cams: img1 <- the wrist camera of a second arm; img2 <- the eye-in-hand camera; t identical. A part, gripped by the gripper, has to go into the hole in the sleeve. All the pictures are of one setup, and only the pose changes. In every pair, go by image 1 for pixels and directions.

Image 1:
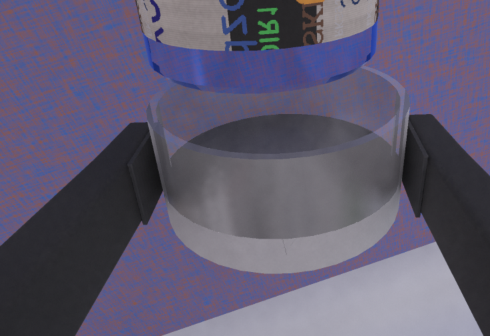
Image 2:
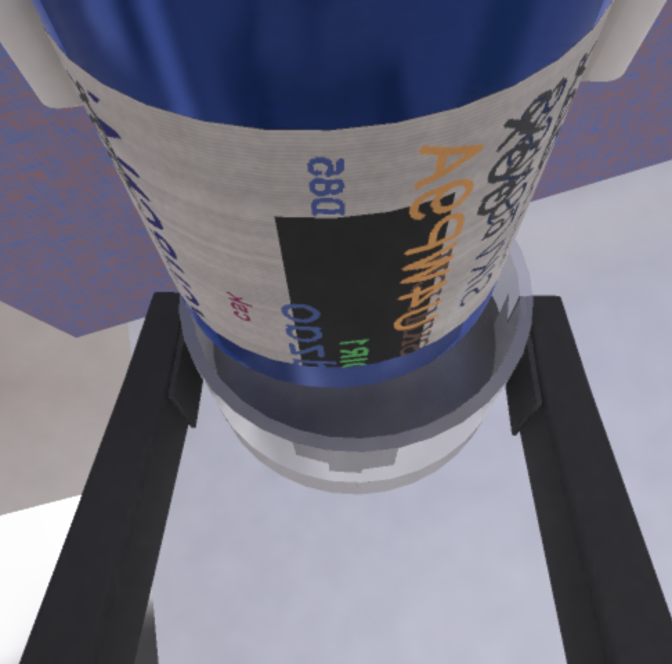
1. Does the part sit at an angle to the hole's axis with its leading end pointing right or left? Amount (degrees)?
0°
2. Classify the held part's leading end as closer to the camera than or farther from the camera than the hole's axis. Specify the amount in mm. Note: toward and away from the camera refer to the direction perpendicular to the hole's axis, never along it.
0 mm
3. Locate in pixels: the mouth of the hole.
(278, 95)

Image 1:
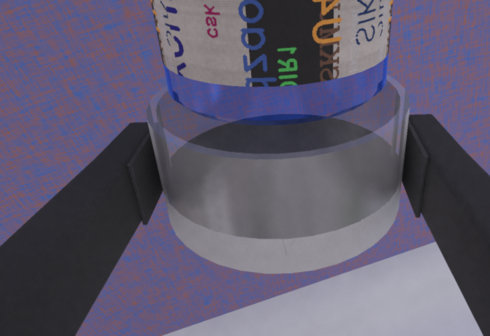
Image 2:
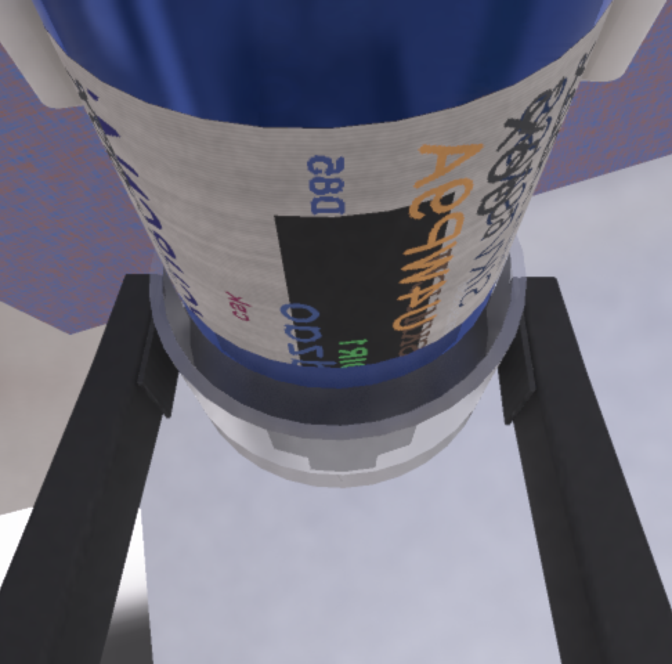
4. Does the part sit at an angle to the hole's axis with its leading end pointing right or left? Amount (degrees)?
0°
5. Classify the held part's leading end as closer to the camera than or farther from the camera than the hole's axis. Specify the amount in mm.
0 mm
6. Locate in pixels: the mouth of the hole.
(278, 95)

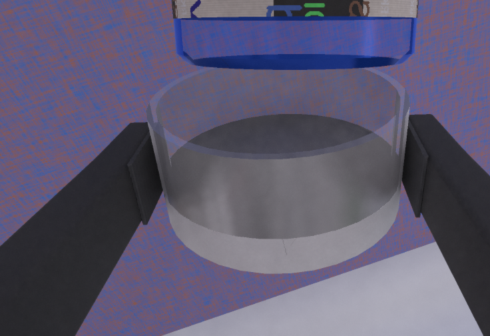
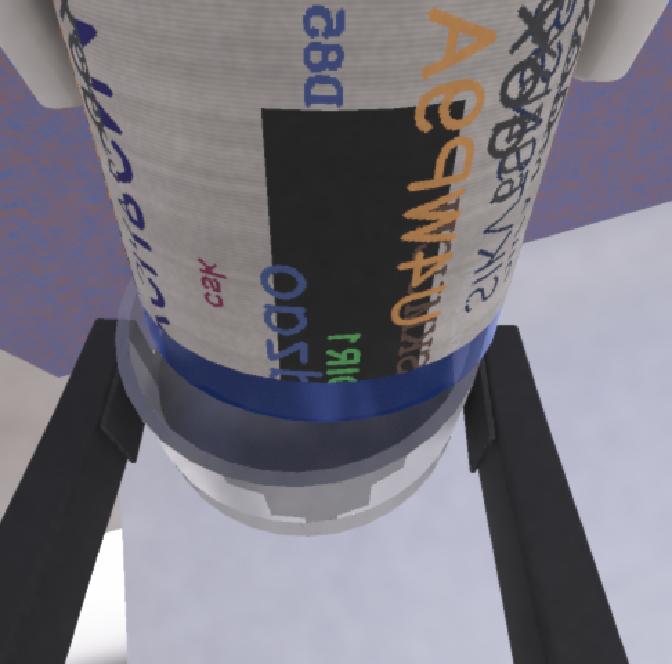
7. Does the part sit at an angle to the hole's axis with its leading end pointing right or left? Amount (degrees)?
2° left
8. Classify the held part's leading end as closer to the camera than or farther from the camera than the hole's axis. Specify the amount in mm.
5 mm closer
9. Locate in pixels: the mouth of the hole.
(278, 95)

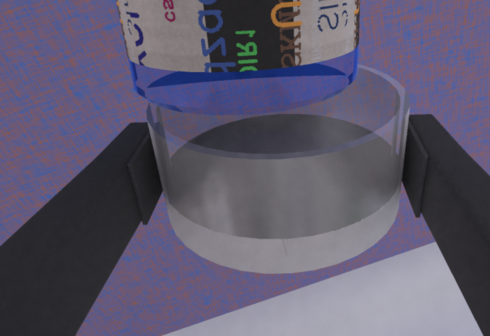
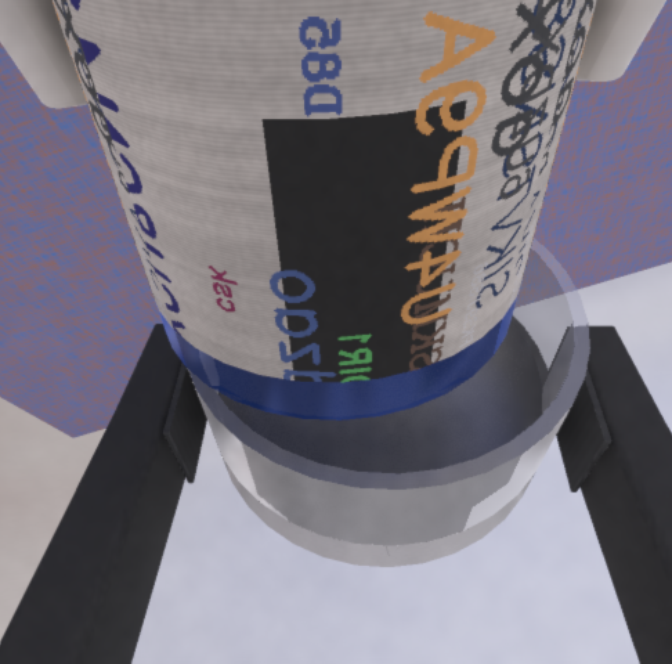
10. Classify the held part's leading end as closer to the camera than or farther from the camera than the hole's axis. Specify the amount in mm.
1 mm closer
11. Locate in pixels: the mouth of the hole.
(278, 95)

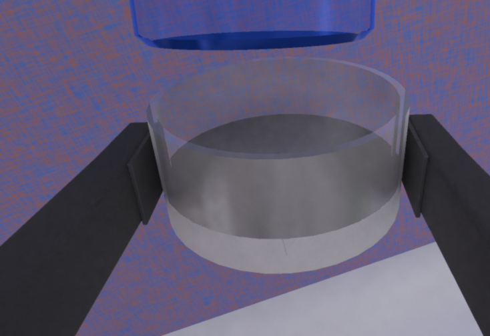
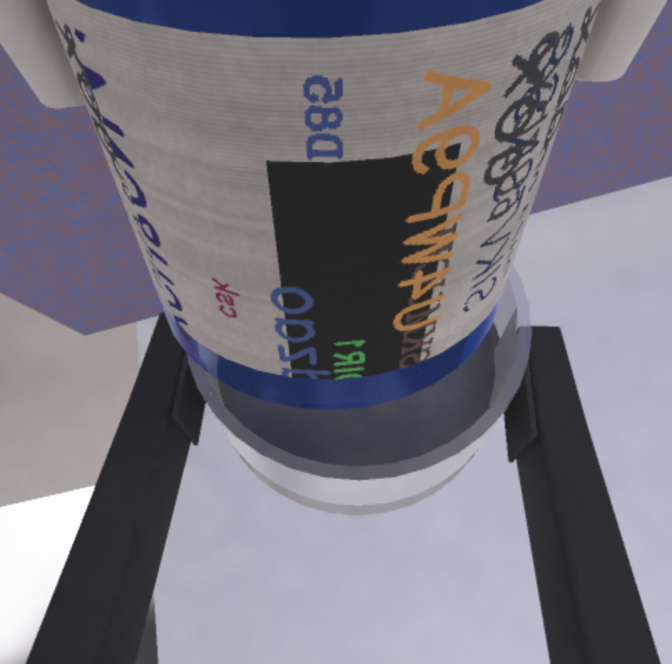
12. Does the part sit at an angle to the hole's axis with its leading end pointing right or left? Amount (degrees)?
1° left
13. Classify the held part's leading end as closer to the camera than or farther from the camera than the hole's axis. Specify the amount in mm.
3 mm closer
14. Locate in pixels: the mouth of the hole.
(278, 95)

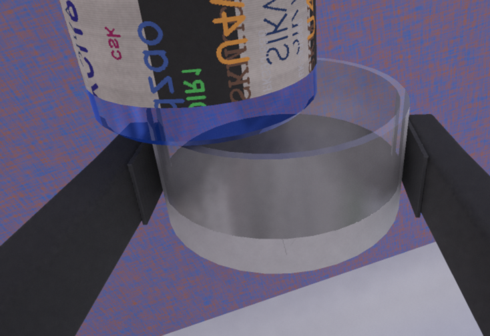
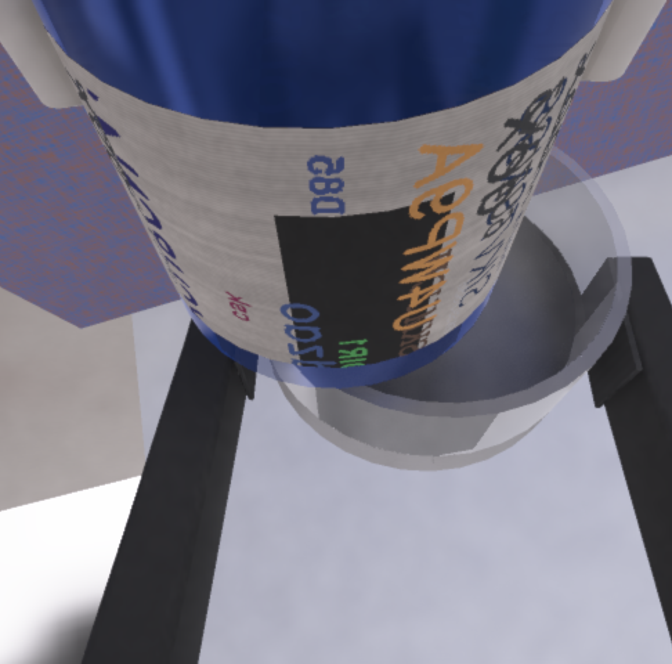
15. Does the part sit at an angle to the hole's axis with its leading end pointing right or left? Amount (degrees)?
1° right
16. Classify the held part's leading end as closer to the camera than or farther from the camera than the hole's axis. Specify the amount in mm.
1 mm closer
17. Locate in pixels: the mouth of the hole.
(278, 95)
